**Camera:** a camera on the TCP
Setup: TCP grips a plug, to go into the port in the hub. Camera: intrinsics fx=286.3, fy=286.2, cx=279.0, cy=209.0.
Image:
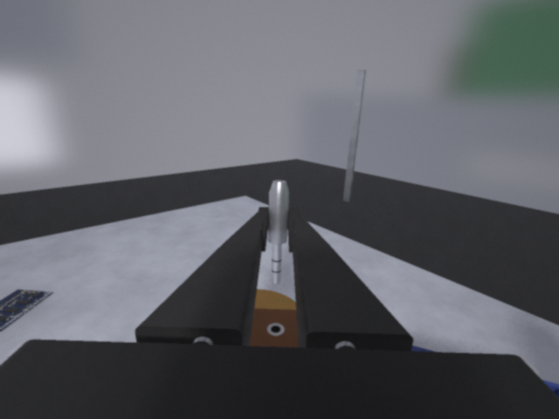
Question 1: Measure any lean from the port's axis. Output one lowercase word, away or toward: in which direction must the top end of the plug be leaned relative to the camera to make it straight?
toward
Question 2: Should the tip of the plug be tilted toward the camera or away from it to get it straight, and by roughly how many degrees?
Away from the camera, 5°
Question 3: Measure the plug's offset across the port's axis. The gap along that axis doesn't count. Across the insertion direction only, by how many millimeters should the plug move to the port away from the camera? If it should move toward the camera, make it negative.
-11.8 mm
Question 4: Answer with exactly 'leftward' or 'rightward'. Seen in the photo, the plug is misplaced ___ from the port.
leftward
